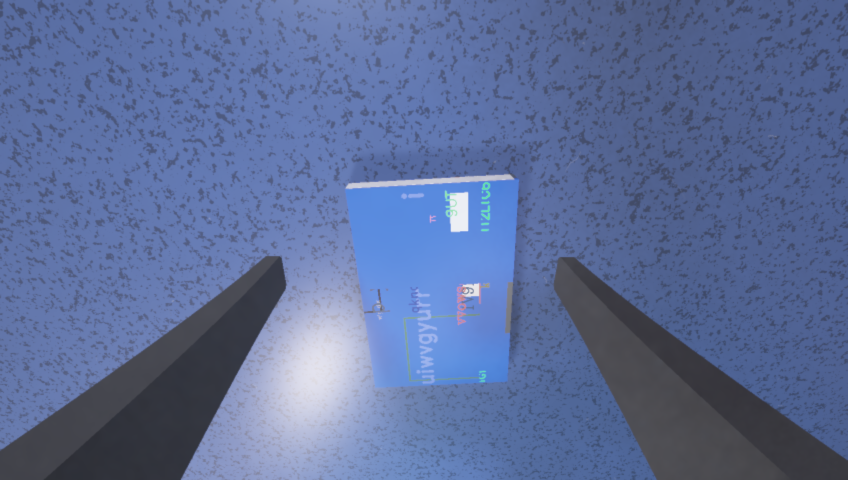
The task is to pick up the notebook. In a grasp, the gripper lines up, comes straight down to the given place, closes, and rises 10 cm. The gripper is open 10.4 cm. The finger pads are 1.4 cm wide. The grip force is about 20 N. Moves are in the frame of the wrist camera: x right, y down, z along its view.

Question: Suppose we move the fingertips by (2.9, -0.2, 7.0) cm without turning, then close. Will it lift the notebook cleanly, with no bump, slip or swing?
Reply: No

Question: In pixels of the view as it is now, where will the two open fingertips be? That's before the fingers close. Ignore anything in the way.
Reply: (382, 256) and (560, 256)

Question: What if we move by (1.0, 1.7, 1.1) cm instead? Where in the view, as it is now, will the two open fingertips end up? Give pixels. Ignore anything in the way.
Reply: (319, 311) and (570, 311)

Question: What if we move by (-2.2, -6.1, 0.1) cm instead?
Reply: (228, 112) and (498, 113)

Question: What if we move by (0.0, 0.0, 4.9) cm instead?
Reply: (321, 262) and (520, 263)

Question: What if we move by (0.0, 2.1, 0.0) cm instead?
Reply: (284, 326) and (555, 327)

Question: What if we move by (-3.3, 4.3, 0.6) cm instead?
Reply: (206, 376) and (466, 376)

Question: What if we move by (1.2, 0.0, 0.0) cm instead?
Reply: (315, 271) and (586, 271)

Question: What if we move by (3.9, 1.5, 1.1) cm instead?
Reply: (388, 305) and (638, 305)

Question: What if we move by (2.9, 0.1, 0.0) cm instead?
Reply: (358, 274) and (630, 274)
